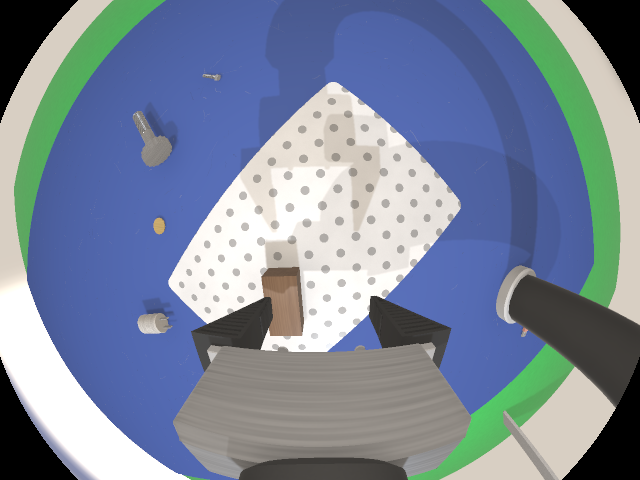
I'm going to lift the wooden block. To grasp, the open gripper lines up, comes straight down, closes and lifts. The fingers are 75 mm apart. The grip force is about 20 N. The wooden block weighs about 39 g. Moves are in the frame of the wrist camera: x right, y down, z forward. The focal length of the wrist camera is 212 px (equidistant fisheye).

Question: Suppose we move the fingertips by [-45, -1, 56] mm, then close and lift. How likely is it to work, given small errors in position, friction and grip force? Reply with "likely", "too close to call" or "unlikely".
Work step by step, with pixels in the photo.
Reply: Open fingertips: [243, 288] and [313, 289]
Their height above the table: 10 mm
Way in: clear.
The fingers overlap it by 21 mm from their tips.
Width at the pads: 33 mm
Once gripped, the pads press on it head-on.
Weight: about 39 g
Center of mass: [284, 301], 11 mm horizontally from the middle of where it's gripped
The pads can hold that.
Answer: likely
